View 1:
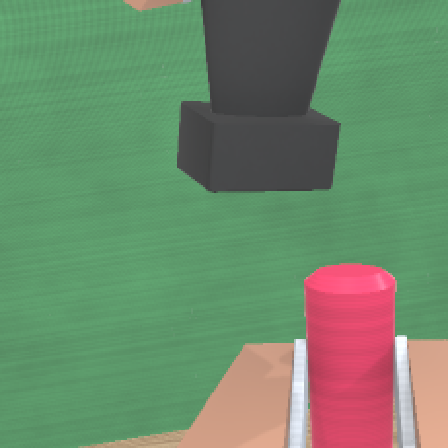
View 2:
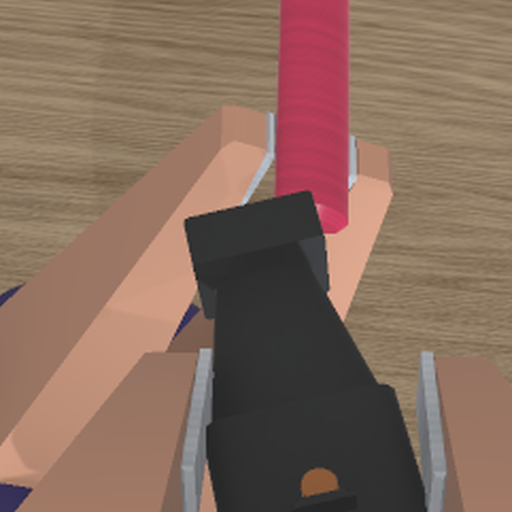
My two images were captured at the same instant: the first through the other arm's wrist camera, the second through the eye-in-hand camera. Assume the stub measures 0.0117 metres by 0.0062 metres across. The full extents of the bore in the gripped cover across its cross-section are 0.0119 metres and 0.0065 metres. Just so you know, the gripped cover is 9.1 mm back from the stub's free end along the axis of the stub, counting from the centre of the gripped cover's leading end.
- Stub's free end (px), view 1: [349, 270]
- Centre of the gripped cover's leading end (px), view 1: [253, 178]
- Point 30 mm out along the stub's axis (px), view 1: [346, 28]
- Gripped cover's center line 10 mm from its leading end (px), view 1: [261, 97]
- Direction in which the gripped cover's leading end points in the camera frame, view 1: [-0.10, 0.87, 0.48]
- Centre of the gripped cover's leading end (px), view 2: [251, 232]
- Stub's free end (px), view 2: [311, 225]
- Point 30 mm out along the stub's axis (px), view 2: [308, 413]
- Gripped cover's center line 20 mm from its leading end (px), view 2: [281, 351]
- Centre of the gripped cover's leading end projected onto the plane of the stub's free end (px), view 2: [253, 175]
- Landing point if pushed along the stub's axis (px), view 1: [258, 243]

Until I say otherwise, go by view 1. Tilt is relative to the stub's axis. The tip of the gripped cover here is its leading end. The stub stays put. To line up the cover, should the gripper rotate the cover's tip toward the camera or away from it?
Rotate the tip 12° away from the camera.

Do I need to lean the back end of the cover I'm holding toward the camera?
Yes.

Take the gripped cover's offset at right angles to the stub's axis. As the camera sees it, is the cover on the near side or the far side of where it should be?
the far side

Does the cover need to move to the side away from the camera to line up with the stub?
No

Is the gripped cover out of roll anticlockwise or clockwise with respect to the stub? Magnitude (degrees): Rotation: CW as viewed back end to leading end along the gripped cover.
29° anticlockwise

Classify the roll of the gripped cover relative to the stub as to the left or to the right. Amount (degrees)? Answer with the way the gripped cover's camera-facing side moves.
29° right

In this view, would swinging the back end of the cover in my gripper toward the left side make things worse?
No

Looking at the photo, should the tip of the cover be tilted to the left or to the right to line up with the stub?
To the right.

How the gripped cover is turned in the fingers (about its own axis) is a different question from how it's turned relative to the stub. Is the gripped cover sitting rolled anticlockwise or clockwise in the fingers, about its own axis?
Anticlockwise

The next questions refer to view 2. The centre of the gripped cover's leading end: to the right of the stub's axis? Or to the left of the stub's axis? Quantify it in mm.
8 mm left

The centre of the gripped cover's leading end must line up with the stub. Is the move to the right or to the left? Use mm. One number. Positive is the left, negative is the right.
-8
